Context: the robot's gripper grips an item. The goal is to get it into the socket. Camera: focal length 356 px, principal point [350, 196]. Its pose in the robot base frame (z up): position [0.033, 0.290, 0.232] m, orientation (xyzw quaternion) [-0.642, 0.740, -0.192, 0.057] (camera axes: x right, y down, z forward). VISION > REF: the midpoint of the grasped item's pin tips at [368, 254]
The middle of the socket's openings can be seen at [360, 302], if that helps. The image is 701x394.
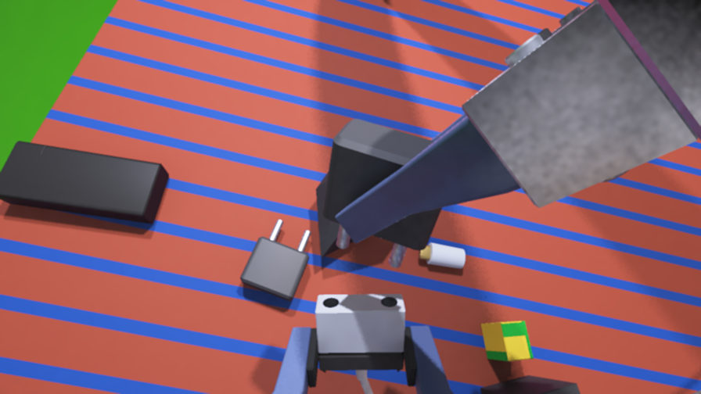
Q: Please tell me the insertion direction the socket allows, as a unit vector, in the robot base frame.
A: [-0.76, 0.00, -0.64]
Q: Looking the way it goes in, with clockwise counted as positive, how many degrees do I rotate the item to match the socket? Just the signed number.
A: -17
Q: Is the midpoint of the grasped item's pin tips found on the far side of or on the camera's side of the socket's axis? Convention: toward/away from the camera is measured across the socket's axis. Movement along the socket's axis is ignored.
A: Far side
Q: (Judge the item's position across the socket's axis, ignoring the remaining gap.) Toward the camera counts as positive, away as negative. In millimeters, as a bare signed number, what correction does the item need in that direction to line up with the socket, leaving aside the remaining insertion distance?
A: 11
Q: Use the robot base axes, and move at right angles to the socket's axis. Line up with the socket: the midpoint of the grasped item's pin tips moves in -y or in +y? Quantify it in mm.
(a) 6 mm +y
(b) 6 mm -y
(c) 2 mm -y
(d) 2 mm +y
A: a
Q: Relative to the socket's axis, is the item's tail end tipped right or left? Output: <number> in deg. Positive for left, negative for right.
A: -11
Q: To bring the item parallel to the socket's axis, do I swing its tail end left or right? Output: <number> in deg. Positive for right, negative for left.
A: -11
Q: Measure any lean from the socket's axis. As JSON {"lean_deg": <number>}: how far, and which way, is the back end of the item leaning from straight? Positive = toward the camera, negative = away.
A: {"lean_deg": 17}
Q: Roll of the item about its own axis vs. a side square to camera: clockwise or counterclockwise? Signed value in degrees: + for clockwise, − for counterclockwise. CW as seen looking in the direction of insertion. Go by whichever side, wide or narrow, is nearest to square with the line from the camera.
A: 5
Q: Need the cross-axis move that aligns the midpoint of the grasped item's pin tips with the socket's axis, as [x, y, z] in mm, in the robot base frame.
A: [-6.4, 5.7, 7.5]
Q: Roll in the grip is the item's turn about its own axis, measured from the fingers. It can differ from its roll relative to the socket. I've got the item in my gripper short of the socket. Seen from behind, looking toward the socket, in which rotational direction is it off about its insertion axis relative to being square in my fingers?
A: Counter-clockwise
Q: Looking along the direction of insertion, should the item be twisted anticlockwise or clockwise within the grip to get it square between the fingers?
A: clockwise
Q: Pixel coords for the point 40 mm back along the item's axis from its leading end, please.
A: [395, 154]
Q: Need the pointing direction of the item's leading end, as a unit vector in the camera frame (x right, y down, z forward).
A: [-0.16, 0.79, 0.59]
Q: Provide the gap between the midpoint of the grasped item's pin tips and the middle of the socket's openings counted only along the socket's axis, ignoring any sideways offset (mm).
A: 11 mm
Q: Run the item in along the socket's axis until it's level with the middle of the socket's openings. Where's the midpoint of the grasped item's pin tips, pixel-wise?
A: [368, 283]
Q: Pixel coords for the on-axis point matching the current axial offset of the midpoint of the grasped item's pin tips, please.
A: [359, 271]
